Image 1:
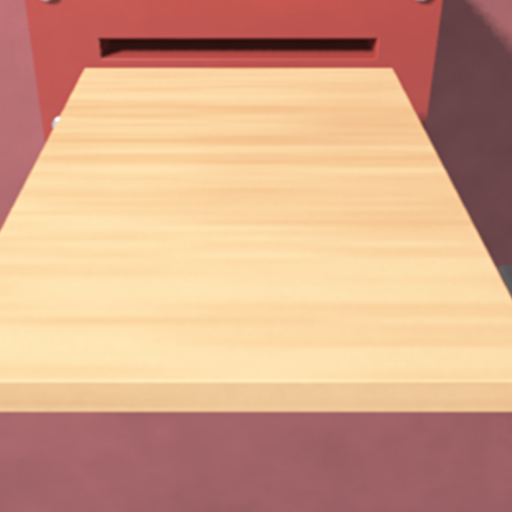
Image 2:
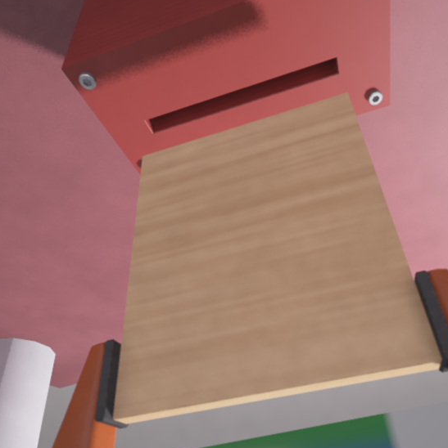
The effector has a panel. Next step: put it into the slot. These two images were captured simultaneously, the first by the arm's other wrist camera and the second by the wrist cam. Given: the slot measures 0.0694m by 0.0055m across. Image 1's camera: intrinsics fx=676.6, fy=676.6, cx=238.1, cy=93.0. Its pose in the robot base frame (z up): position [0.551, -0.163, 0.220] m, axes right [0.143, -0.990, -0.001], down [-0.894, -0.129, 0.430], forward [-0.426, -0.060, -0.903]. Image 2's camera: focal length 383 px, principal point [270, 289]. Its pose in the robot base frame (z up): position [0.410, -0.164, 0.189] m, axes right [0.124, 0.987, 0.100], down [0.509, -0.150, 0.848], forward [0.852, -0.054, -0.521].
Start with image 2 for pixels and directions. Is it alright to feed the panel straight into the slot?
Yes. It's lined up and straight, so slide it straight in.
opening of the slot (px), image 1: [238, 48]
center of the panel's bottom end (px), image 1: [238, 78]
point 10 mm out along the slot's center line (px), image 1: [238, 64]
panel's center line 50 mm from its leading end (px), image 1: [238, 206]
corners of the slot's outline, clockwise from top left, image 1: [99, 38], [377, 38], [376, 58], [101, 58]
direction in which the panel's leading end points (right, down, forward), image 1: [0.00, -0.43, 0.90]
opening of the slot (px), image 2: [239, 97]
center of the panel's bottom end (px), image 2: [242, 131]
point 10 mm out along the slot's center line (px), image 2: [240, 115]
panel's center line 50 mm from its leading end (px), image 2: [254, 255]
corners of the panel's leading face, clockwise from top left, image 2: [142, 155], [347, 91], [349, 106], [150, 166]
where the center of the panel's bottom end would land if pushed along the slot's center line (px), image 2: [239, 98]
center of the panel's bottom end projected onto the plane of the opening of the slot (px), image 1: [238, 48]
